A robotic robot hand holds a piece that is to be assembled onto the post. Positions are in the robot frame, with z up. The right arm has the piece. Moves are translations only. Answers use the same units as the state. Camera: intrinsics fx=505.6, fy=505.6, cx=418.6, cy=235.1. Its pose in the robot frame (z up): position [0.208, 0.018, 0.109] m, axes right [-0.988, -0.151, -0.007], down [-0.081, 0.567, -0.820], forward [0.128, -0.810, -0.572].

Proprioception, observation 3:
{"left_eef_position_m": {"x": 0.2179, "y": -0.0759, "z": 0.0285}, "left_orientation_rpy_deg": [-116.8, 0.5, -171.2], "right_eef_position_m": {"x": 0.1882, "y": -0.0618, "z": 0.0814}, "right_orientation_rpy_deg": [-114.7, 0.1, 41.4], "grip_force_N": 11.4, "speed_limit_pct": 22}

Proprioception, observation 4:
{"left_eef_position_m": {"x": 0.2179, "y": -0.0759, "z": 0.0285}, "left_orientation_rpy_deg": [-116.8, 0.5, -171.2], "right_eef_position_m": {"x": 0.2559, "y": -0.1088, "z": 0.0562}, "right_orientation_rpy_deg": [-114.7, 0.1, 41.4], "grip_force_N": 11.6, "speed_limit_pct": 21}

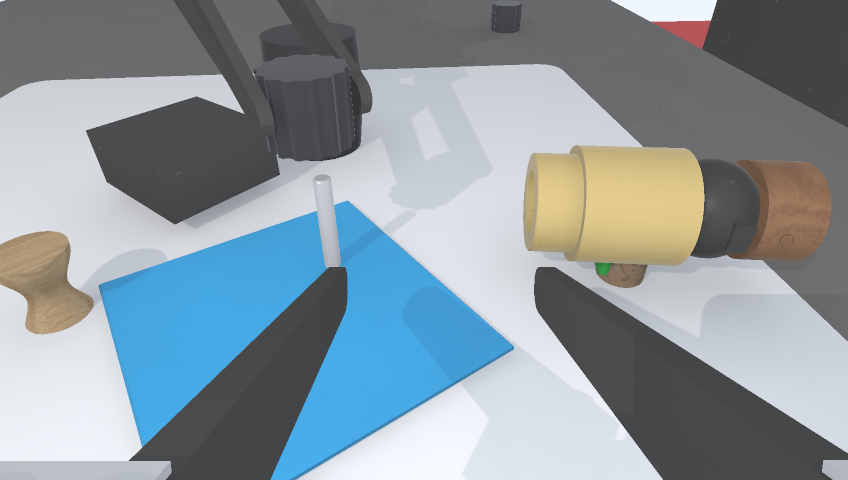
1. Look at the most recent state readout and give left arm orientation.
[-116.8, 0.5, -171.2]
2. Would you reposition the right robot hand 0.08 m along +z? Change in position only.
{"x": 0.0000, "y": 0.0000, "z": 0.0800}
